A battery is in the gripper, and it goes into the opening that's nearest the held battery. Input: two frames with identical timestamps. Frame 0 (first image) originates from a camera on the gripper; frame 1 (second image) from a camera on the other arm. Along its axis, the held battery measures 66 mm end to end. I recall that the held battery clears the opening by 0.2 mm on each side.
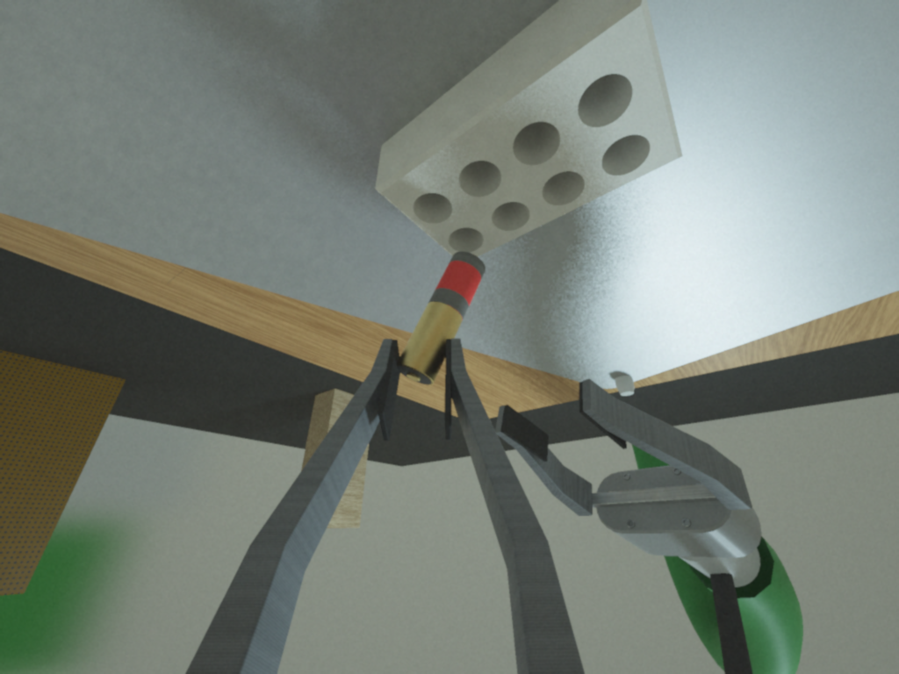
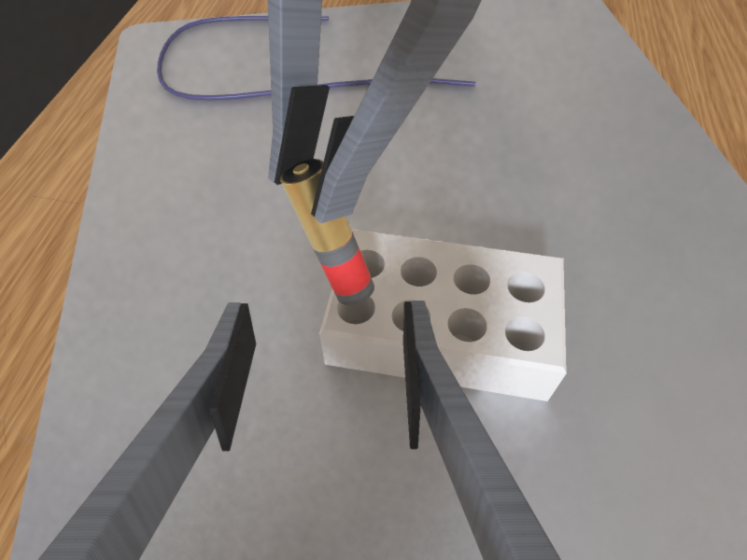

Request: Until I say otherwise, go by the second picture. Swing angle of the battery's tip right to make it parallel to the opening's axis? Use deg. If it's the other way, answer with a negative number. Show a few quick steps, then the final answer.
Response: Tip at (356, 292)
50 mm back along its center line: (316, 202)
If it were straight, that would be at (351, 219)
The difference has a component of 35.3 px left
At about 2.54 px/mm, that's 35.3 / 2.54 = 13.9 mm
Its back end leans asin(13.9 / 50) = 16° that way, so its tip points right
=> -16

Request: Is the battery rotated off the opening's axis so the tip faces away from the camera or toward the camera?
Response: Toward
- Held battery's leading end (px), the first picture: (469, 263)
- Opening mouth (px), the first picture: (465, 240)
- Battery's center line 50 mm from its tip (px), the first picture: (428, 346)
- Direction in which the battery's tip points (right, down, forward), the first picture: [0.38, -0.82, 0.42]
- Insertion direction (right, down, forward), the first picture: [-0.01, -0.87, 0.50]
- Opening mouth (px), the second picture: (356, 307)
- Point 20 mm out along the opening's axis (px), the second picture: (354, 284)
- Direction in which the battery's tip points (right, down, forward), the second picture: [0.30, 0.74, 0.61]
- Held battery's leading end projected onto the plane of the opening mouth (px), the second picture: (357, 309)
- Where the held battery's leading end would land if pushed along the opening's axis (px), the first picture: (468, 241)

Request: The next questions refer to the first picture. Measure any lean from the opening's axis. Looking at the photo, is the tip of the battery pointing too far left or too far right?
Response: It's pointing too far right.

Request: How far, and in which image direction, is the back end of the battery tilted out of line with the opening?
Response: 23° to the left
